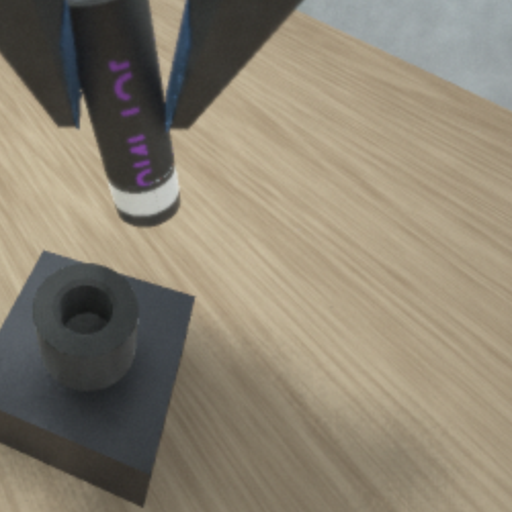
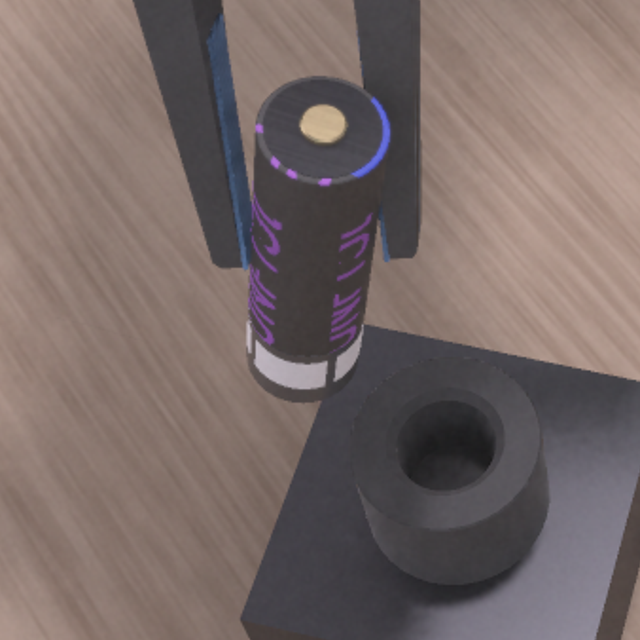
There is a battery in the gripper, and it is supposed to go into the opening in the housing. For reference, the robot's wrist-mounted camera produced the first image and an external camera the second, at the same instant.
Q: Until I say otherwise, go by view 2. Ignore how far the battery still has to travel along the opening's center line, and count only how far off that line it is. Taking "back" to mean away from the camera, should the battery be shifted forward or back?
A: back
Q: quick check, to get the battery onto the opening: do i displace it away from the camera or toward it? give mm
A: away from the camera, 1 mm
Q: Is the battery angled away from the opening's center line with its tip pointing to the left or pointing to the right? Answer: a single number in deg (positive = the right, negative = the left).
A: -11
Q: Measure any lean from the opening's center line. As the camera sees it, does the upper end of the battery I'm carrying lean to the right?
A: Yes
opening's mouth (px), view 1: (85, 306)
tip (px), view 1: (148, 203)
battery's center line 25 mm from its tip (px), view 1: (132, 136)
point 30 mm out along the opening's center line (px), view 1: (82, 252)
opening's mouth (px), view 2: (445, 440)
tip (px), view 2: (302, 354)
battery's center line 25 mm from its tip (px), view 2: (309, 277)
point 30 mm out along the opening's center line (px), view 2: (427, 363)
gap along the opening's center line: 46 mm
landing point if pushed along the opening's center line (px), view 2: (344, 476)
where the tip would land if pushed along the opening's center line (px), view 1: (140, 293)
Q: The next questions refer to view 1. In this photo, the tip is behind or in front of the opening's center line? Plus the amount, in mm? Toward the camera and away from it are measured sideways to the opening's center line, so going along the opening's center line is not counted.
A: 6 mm behind
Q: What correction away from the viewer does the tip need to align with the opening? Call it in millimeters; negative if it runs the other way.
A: -6
